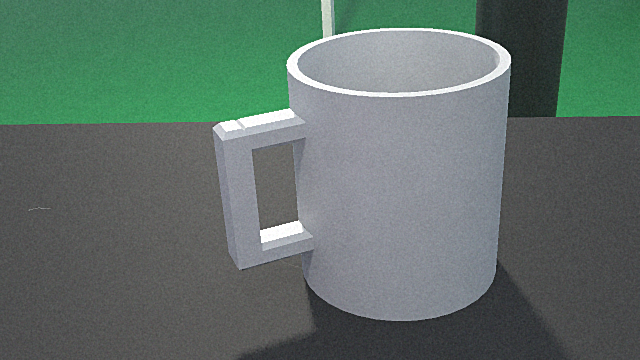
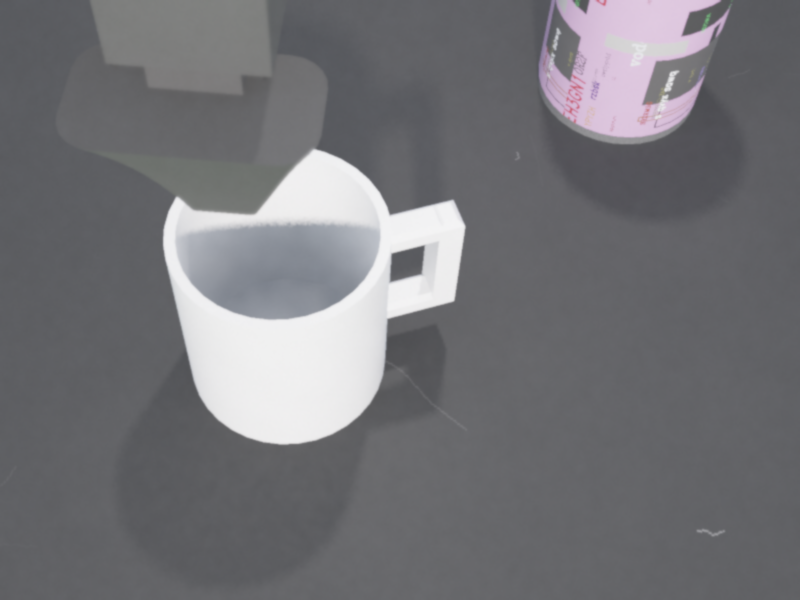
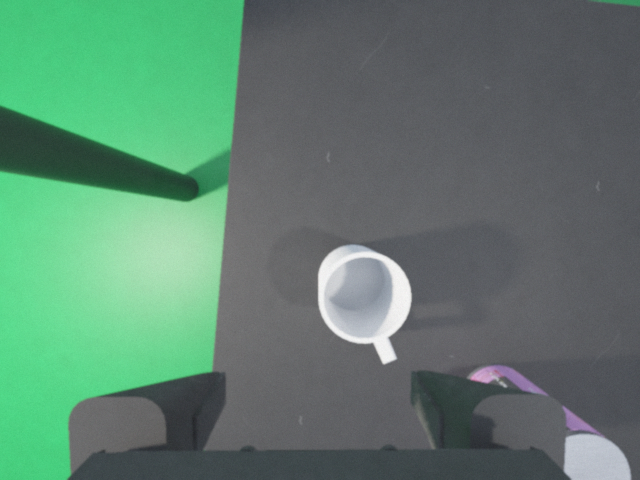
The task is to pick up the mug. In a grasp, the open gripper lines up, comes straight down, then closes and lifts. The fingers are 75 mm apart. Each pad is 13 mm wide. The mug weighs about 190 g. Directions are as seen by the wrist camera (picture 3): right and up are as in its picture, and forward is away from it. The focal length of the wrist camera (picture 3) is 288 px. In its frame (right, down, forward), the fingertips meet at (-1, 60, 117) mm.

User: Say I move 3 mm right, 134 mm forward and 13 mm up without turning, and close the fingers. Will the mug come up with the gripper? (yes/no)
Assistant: yes

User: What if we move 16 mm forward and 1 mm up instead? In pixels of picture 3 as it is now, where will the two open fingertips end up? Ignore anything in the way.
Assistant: (237, 367) and (399, 366)

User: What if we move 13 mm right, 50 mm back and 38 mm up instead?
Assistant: (211, 334) and (533, 332)

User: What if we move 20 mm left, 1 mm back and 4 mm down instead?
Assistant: (176, 398) and (362, 397)

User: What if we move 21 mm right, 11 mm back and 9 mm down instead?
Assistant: (273, 427) and (477, 426)

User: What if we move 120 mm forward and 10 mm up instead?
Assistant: (273, 300) and (364, 300)

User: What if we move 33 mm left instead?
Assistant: (144, 387) and (329, 386)

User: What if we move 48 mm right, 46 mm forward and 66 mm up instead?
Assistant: (338, 229) and (470, 229)
